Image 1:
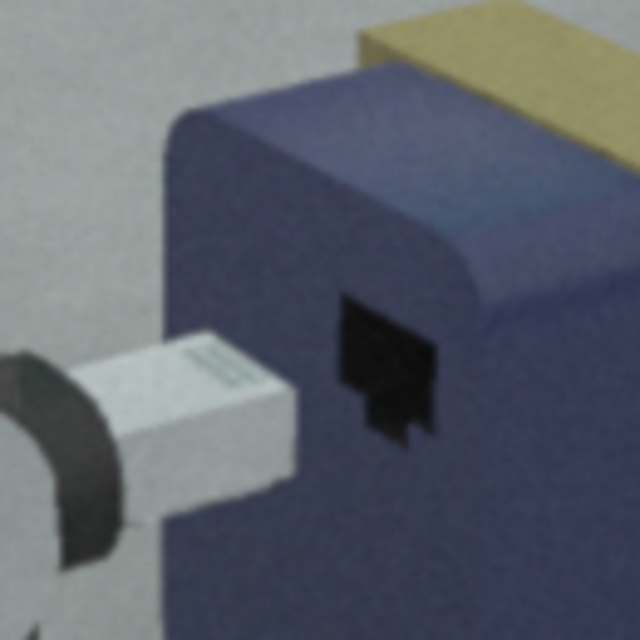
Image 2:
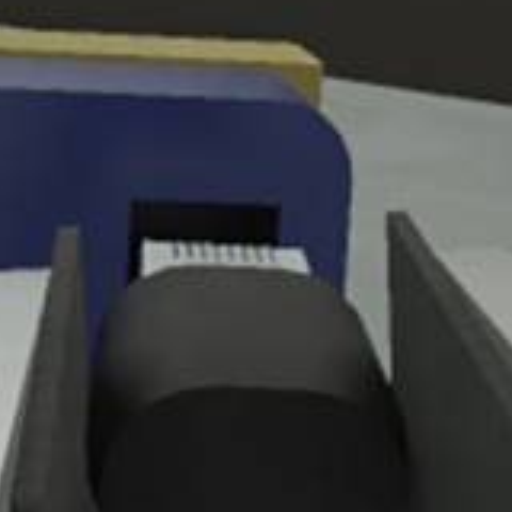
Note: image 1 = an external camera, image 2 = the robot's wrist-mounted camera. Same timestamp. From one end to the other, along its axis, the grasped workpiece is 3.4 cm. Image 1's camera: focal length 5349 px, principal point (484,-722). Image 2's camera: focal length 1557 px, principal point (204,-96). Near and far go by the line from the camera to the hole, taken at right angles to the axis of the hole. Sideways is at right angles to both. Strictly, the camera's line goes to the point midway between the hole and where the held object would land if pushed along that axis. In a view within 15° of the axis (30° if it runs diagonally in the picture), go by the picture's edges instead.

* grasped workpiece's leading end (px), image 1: (253,401)
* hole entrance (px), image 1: (386,363)
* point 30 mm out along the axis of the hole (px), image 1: (35,460)
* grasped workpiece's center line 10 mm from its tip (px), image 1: (130,436)
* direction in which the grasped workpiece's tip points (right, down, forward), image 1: [0.84, -0.13, 0.52]
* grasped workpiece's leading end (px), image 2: (219,289)
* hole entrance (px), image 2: (203,246)
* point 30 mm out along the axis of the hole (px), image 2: (259,368)
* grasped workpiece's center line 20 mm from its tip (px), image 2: (237,393)
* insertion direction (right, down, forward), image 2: [-0.12, -0.03, 0.99]
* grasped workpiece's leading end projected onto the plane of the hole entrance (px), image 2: (201,249)
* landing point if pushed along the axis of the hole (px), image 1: (385,365)
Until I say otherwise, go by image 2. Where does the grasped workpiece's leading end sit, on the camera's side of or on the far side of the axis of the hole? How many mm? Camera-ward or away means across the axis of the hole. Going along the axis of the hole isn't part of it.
0 mm
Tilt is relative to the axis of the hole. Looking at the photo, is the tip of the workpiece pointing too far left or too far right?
It's pointing too far right.
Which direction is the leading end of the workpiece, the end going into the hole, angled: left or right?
right
